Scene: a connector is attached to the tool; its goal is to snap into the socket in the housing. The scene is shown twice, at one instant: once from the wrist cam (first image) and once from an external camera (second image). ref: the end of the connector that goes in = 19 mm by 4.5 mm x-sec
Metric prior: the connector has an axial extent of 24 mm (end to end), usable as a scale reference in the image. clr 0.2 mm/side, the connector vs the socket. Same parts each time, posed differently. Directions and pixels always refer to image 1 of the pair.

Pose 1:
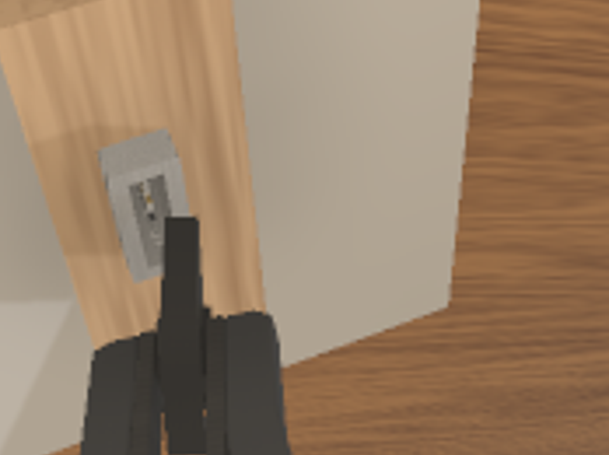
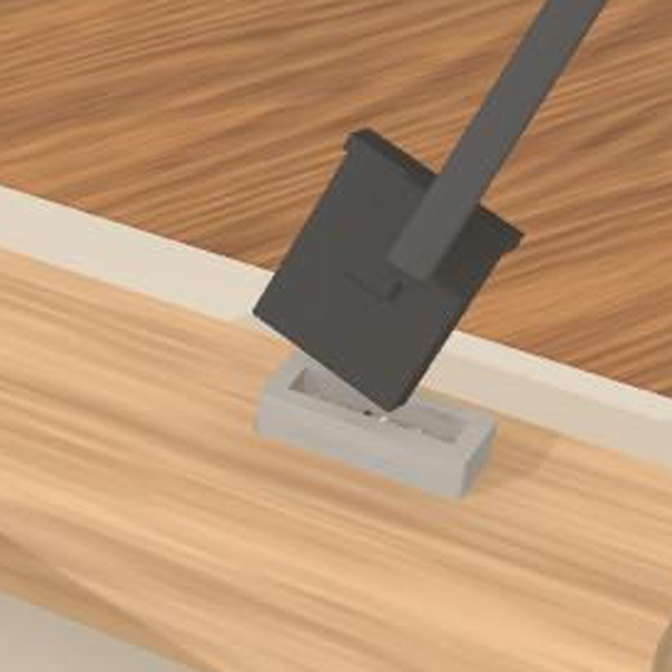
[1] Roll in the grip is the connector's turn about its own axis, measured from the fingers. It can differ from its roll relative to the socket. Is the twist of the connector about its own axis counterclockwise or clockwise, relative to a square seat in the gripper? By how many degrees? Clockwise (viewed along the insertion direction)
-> 13° clockwise
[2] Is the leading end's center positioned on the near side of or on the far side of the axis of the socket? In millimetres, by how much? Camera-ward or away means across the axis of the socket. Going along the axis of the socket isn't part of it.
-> 6.0 mm to the far side
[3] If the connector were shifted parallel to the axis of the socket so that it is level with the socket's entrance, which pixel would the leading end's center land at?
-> [174, 242]
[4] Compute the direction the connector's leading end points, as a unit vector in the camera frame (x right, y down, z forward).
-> [-0.01, -0.47, 0.88]
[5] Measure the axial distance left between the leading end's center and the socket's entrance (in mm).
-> 5.2

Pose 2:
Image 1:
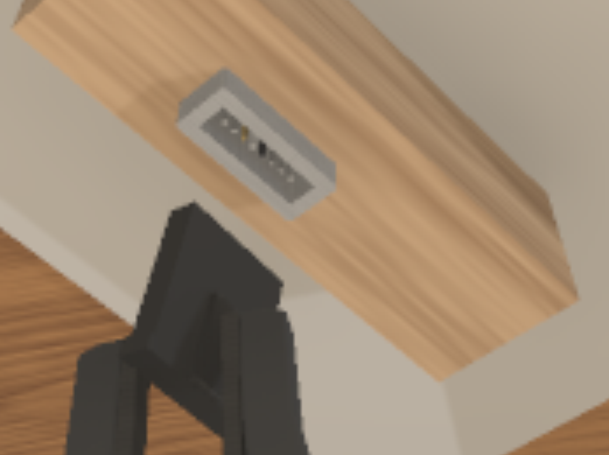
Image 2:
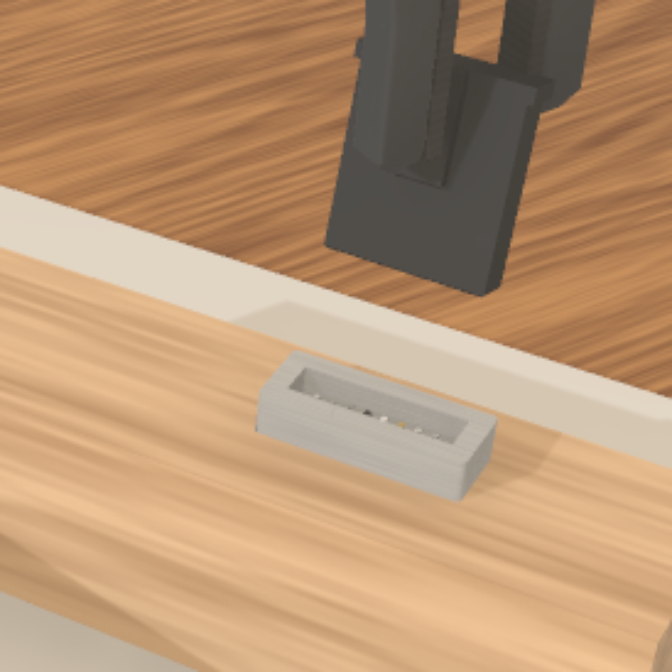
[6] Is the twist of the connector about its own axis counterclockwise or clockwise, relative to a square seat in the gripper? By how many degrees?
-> 26° counterclockwise
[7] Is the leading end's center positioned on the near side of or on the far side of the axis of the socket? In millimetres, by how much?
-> 4.1 mm to the far side
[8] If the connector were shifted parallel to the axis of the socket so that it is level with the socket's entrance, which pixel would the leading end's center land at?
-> [233, 177]
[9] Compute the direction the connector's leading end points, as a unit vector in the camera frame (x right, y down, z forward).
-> [0.21, -0.67, 0.72]
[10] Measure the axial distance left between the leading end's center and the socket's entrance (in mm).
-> 15.1

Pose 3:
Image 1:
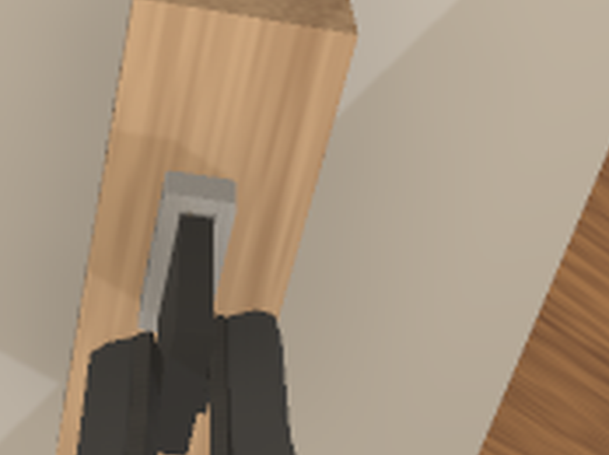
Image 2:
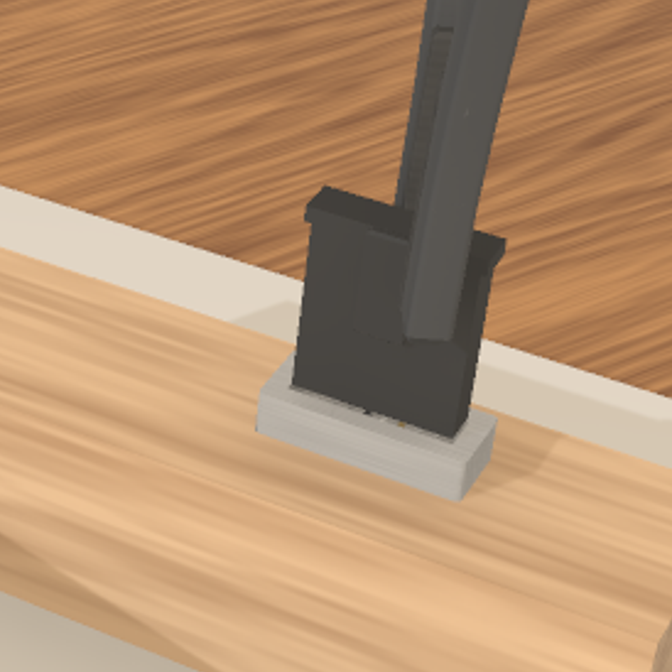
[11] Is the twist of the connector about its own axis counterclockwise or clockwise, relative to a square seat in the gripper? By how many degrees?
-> 26° clockwise
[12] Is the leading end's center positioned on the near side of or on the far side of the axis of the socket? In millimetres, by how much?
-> 0.1 mm to the near side
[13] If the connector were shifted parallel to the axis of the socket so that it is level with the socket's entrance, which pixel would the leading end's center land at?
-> [184, 268]
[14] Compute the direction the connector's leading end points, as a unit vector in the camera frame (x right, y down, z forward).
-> [-0.01, -0.49, 0.87]
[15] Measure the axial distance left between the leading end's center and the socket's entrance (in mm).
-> 0.2

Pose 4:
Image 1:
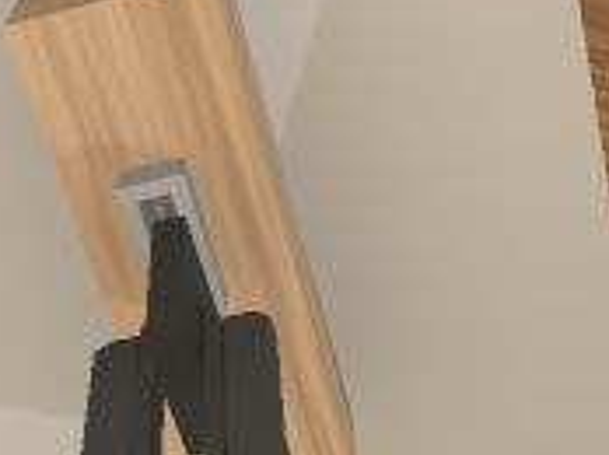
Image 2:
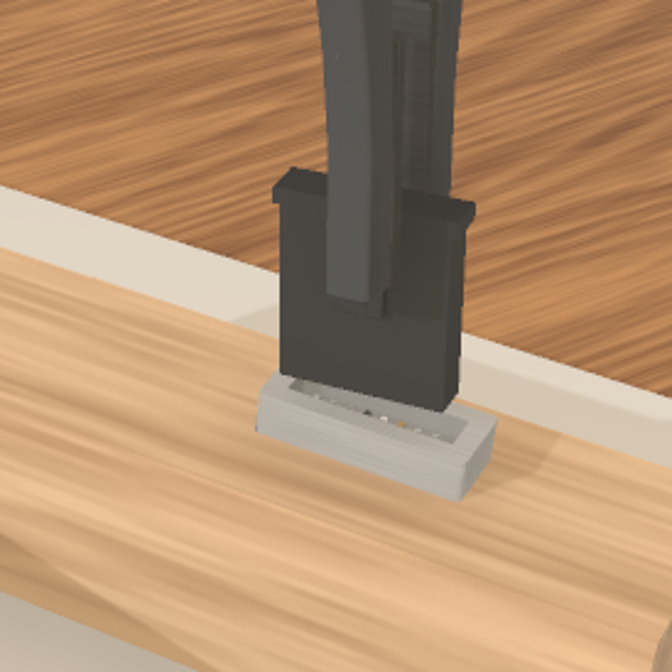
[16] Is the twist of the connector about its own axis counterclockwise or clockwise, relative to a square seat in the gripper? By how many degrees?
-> 0°
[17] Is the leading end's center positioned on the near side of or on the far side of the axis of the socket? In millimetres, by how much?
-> 0.0 mm
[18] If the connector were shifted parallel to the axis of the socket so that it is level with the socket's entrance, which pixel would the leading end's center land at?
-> [188, 256]
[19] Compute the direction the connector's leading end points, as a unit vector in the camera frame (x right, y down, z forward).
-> [-0.01, -0.47, 0.88]
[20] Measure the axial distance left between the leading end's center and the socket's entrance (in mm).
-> 3.7

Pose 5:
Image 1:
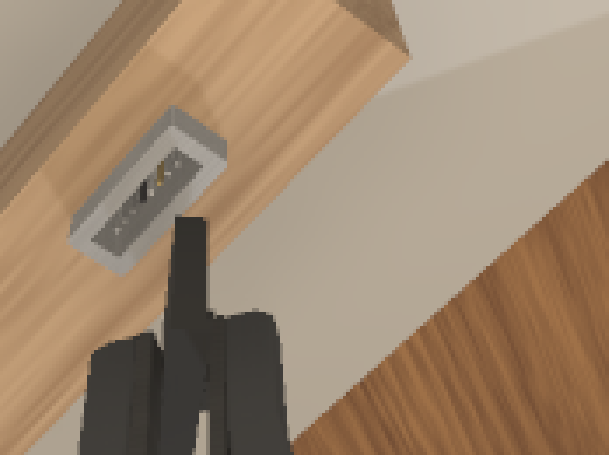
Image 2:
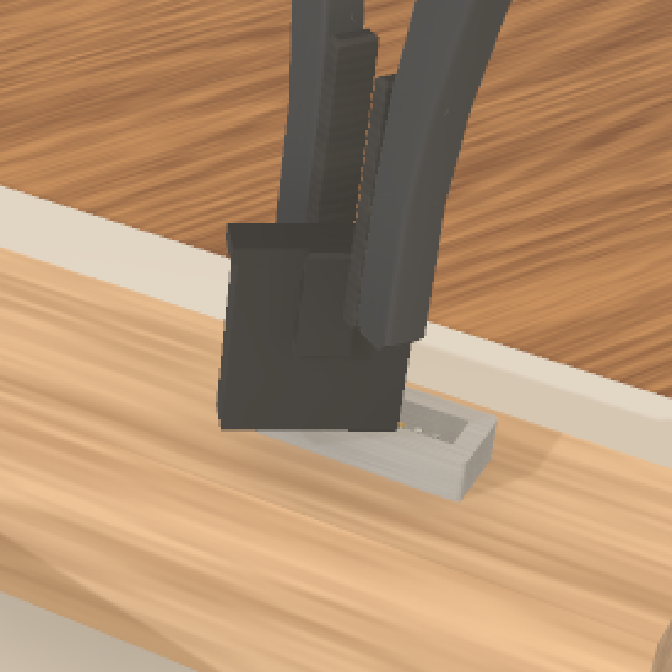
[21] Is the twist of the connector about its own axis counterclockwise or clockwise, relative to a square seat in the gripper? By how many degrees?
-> 21° clockwise
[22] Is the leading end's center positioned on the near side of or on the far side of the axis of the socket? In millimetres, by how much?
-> 9.3 mm to the far side
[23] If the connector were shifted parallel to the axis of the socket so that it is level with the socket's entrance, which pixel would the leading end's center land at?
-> [185, 260]
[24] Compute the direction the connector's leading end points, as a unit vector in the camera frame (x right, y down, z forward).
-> [-0.01, -0.47, 0.88]
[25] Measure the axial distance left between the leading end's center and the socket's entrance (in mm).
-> 2.5
